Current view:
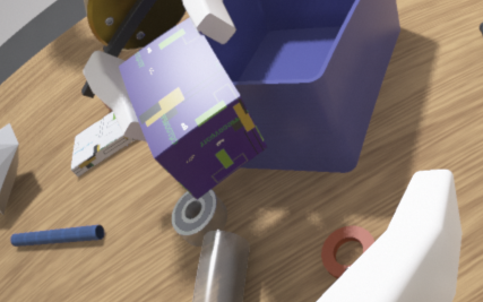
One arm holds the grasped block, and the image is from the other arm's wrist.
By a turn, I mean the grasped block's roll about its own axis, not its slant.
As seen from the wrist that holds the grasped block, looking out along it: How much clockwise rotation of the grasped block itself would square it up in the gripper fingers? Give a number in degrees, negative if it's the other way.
27
